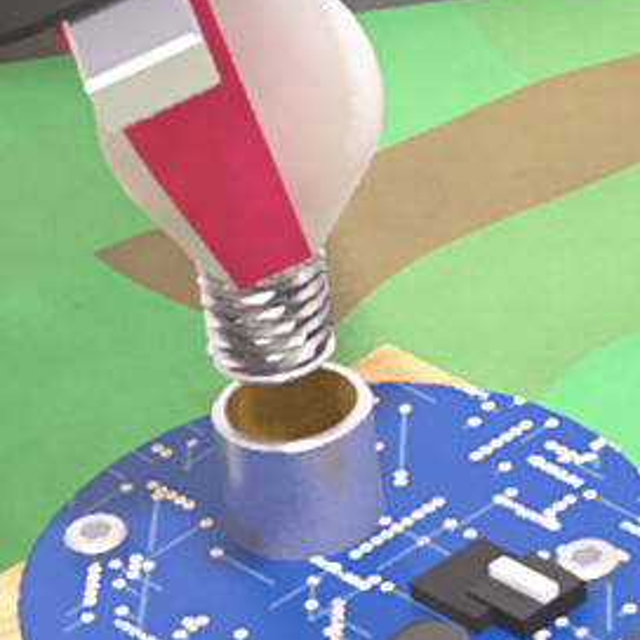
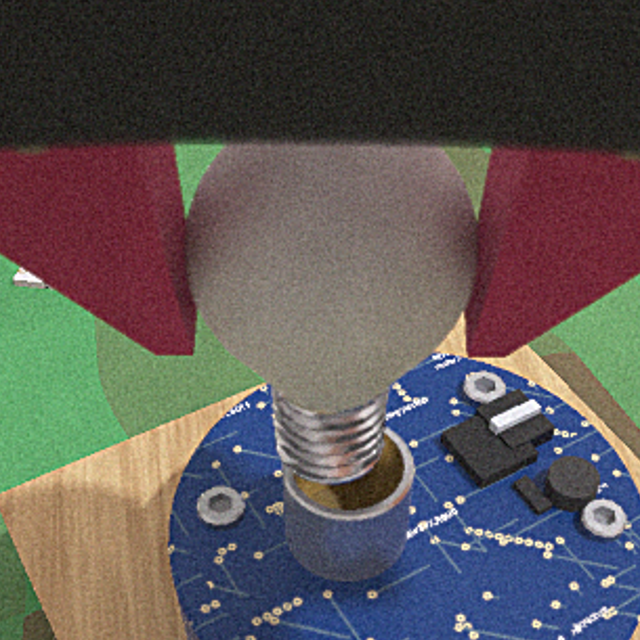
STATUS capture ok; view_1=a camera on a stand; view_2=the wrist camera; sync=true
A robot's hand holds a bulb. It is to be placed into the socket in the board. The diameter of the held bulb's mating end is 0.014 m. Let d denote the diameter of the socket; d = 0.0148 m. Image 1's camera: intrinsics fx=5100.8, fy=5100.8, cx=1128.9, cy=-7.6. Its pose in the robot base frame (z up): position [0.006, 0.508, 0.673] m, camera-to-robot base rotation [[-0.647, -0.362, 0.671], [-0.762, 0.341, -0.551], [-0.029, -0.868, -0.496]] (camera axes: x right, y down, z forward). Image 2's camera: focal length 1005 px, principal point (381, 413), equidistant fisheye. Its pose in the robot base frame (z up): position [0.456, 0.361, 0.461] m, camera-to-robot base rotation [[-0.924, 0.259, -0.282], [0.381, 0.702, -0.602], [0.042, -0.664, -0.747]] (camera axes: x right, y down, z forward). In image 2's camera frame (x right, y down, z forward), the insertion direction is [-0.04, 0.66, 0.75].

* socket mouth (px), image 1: (291, 402)
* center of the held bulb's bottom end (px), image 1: (273, 352)
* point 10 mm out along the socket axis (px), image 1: (281, 326)
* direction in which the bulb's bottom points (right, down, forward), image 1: [0.03, 0.87, 0.50]
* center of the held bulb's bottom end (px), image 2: (329, 443)
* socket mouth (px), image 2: (348, 464)
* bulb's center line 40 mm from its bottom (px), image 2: (332, 181)
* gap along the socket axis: 5.4 mm
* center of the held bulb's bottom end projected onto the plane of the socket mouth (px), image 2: (329, 470)
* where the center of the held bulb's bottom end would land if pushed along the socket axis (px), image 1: (278, 393)
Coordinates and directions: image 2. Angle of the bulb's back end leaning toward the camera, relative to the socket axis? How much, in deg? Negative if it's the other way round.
0
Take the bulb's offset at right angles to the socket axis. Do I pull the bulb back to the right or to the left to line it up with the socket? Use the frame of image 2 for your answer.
right
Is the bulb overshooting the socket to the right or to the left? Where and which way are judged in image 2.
left
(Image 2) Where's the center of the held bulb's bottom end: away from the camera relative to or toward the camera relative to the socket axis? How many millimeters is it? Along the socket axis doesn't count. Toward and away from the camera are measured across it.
toward, 1.0 mm
